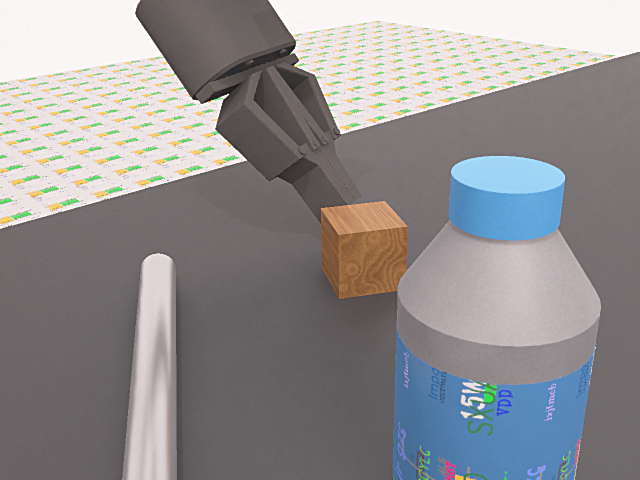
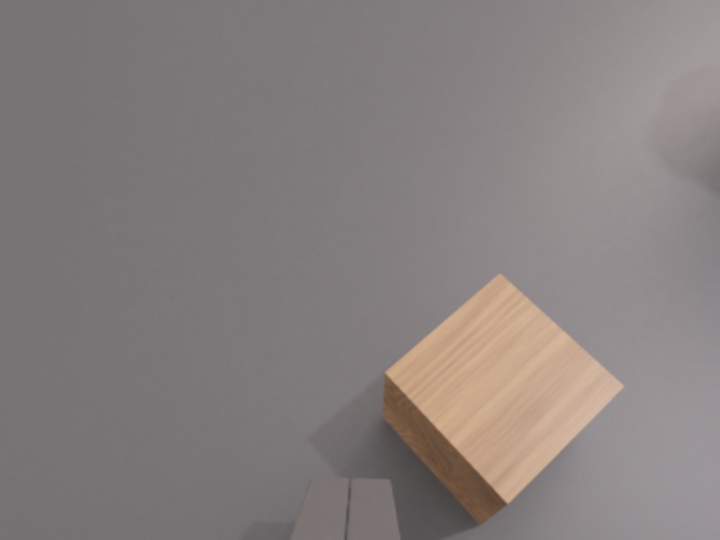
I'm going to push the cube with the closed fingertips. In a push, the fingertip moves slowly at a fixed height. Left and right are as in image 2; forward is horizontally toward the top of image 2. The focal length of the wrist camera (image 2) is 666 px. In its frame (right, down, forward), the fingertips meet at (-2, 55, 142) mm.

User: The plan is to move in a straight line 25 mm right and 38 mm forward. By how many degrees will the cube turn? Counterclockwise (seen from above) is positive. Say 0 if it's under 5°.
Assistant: -28

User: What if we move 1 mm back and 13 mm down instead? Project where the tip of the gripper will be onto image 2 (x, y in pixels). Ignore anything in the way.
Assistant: (349, 537)

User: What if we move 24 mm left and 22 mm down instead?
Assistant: (252, 539)
